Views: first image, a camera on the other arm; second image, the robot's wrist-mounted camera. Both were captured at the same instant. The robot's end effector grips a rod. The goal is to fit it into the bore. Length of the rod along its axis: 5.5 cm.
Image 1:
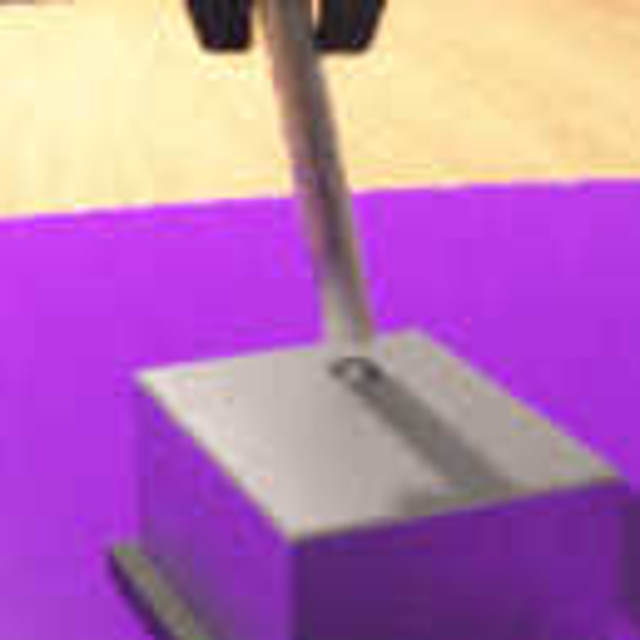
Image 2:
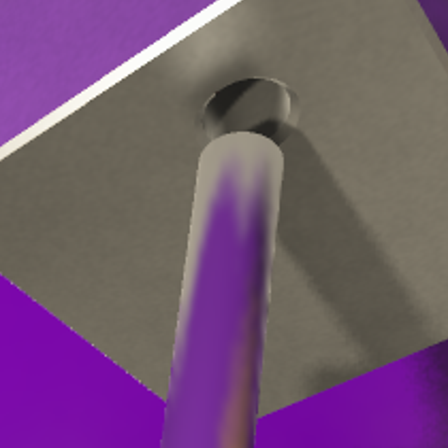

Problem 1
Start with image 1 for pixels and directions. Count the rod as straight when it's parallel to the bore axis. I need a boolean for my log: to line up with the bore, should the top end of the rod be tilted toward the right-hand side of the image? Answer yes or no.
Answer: yes

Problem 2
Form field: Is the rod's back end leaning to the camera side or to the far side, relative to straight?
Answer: The back end leans 2° to the far side.

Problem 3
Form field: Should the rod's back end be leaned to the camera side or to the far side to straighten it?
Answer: The back end should be leaned 2° to the camera side.

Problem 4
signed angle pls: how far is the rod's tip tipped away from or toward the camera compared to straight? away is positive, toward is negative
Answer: -2°

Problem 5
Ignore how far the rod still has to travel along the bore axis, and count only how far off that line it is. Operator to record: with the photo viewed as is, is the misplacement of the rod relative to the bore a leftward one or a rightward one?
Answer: Leftward

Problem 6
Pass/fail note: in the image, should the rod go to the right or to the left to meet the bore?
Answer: To the right

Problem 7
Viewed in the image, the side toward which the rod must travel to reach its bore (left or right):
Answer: Right
